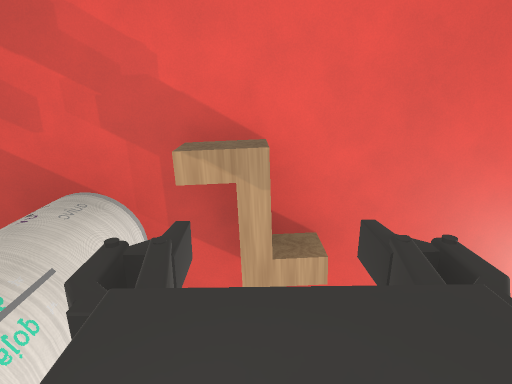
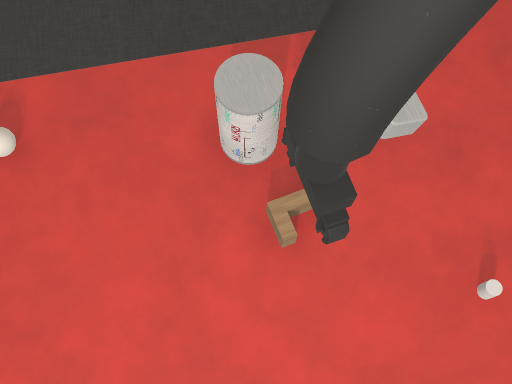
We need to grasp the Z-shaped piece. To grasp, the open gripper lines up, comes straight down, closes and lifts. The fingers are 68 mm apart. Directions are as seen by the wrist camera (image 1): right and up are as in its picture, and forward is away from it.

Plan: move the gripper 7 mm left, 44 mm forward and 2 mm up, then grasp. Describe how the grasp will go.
It's held firmly, and lifts cleanly.

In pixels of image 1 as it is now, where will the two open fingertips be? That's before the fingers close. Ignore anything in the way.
[194, 223] and [319, 222]
